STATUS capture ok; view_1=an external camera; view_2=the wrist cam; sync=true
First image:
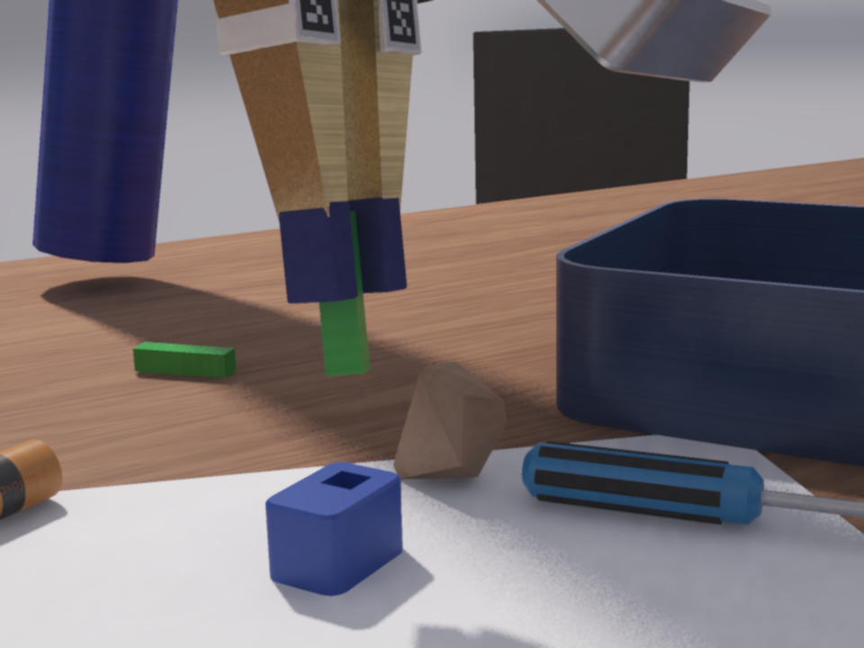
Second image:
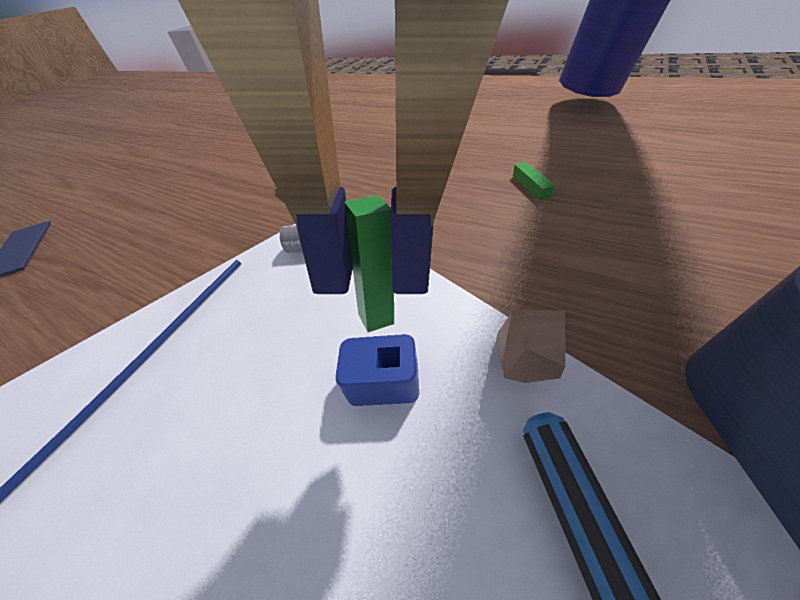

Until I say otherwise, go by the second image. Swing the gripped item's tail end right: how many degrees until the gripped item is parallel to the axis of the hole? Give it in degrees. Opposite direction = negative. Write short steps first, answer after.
Lower end at x=376, y=319
30 mm back along its center line: x=370, y=241
If it were straight, that would be at x=356, y=251
The difference has a component of 16.0 px right
At about 3.68 px/mm, that's 16.0 / 3.68 = 4.3 mm
Its tail end leans asin(4.3 / 30) = 8° that way, so its lower end points left
Final answer: -8

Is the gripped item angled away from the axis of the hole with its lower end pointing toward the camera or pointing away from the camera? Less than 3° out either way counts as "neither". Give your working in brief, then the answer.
Lower end at x=376, y=319
30 mm back along its center line: x=370, y=241
If it were straight, that would be at x=356, y=251
The difference has a component of 7.7 px away from the camera
At about 2.31 px/mm, that's 7.7 / 2.31 = 3.3 mm
Its tail end leans asin(3.3 / 30) = 6° that way, so its lower end points toward the camera
Final answer: Toward

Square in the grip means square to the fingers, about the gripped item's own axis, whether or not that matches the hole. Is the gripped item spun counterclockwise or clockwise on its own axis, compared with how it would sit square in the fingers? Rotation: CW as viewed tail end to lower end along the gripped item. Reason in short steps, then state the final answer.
Across its lower end, its midline runs from x=362, y=323 to x=389, y=315
Square in the fingers, that would run from x=362, y=319 to x=390, y=319
So it's rolled about 24° counterclockwise
Final answer: Counterclockwise

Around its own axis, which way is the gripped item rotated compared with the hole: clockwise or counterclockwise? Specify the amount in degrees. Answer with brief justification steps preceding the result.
Across its lower end, its midline runs from x=362, y=323 to x=389, y=315
Matched to the hole, that would run from x=362, y=319 to x=390, y=319
So it's rolled about 24° counterclockwise
Final answer: 24° counterclockwise

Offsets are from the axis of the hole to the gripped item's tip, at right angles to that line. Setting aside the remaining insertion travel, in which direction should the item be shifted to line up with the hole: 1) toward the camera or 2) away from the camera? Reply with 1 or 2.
2

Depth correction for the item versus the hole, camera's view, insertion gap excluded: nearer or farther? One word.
farther
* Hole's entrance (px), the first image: x=346, y=480
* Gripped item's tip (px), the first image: x=348, y=372
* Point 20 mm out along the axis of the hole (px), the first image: x=342, y=407
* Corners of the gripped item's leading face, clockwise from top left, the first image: x=326, y=376, x=334, y=371, x=370, y=368, x=363, y=373
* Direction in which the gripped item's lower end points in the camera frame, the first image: [0.09, 0.99, 0.09]
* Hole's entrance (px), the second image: x=388, y=357
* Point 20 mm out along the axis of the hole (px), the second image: x=380, y=330
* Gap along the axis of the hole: 29.8 mm
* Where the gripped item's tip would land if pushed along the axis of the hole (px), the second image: x=388, y=362
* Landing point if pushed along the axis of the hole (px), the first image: x=353, y=481
